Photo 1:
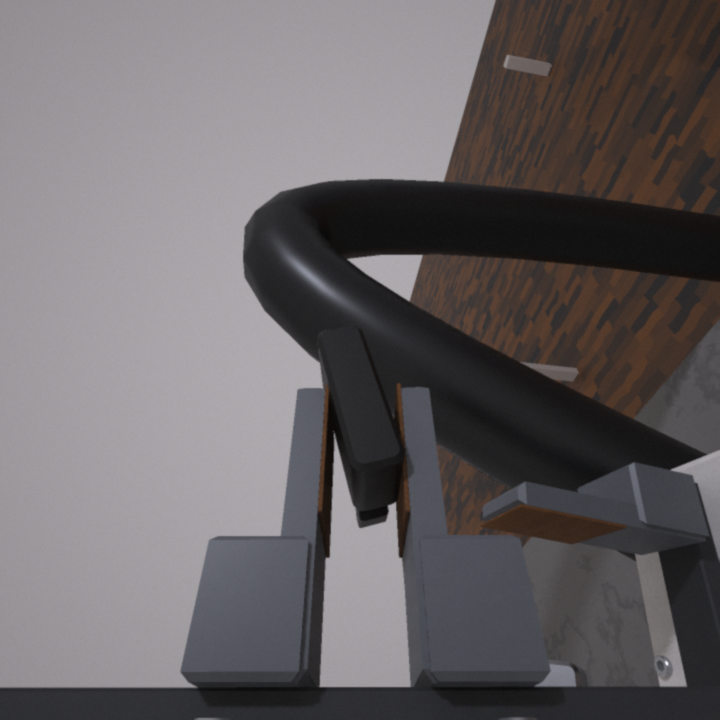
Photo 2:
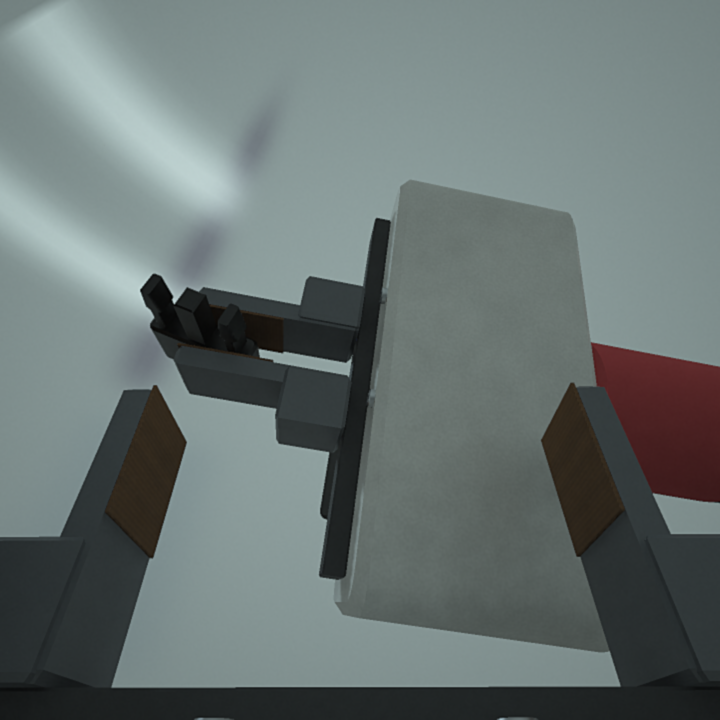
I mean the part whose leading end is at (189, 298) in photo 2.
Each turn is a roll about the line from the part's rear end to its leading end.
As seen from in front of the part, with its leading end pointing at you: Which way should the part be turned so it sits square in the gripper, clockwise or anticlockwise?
Anticlockwise
